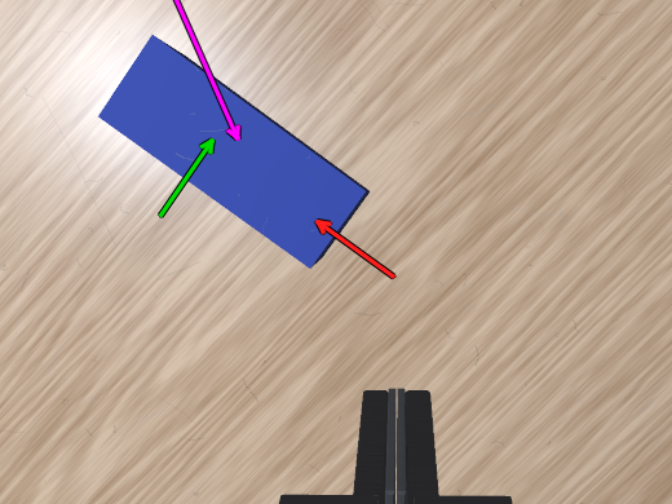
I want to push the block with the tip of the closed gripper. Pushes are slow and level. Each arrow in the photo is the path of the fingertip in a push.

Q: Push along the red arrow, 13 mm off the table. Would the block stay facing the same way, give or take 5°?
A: Yes.
